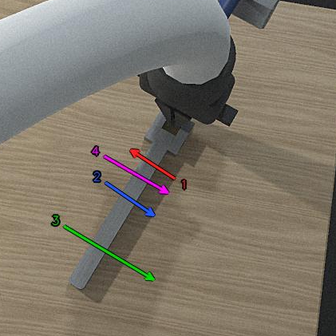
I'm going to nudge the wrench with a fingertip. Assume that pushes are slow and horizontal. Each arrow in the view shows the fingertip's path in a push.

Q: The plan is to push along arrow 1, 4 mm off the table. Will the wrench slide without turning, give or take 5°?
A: No
